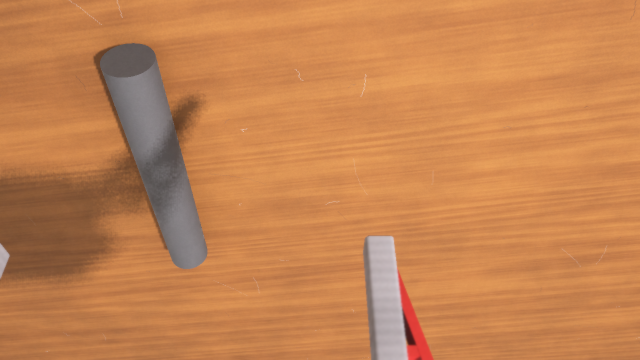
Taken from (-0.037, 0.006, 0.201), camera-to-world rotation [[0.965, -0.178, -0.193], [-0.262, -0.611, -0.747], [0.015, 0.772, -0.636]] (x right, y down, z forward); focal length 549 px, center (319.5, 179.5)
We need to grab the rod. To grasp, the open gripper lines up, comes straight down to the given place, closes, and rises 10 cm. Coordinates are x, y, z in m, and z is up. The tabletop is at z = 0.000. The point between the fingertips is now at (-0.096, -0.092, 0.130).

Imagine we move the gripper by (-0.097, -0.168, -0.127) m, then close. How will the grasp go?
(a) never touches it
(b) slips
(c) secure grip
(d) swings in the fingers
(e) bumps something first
c
